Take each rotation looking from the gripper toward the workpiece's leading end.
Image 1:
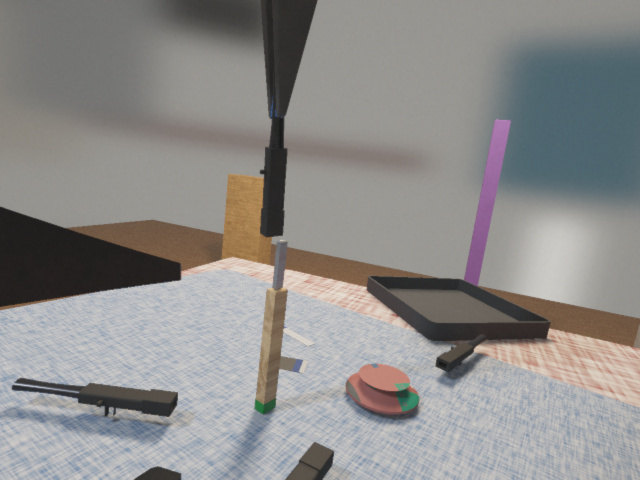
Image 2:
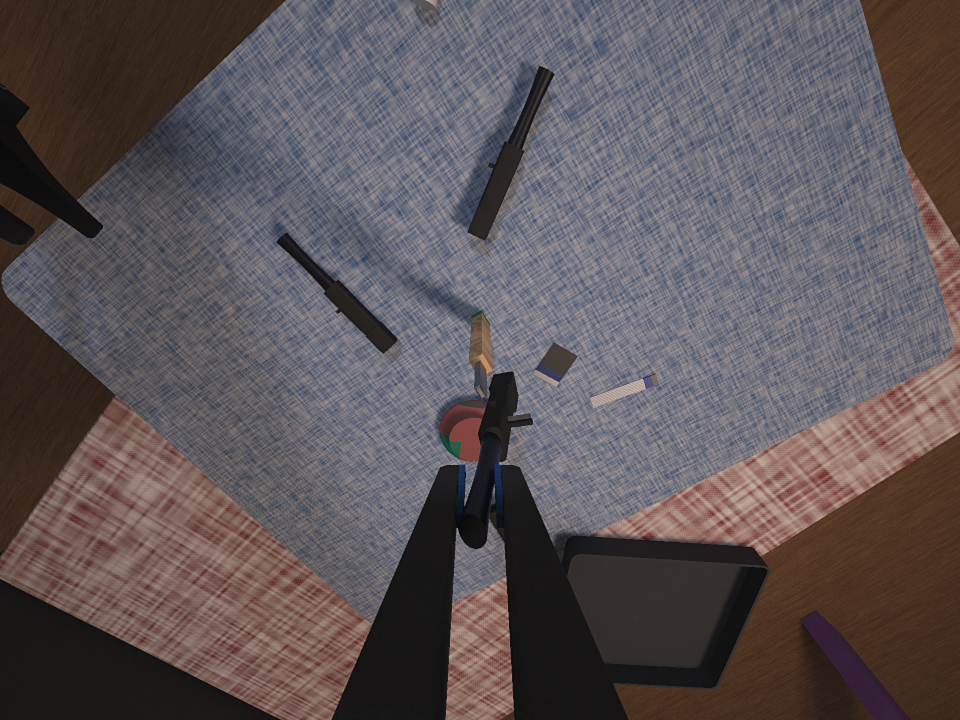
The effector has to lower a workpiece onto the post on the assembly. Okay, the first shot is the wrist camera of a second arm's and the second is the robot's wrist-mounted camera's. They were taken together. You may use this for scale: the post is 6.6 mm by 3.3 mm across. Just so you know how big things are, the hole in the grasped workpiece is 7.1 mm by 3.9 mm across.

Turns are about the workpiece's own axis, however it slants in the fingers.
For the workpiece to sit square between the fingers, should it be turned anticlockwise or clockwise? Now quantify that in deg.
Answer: clockwise, 12.9°
